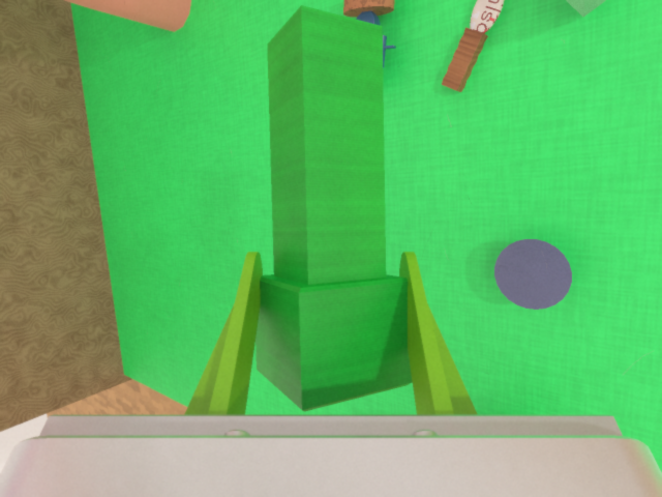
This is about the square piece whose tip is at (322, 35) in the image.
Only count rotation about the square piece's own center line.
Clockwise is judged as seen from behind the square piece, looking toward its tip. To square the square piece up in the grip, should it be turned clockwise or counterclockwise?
counterclockwise
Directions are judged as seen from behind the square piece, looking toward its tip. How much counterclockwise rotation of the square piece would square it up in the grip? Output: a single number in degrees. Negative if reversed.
29
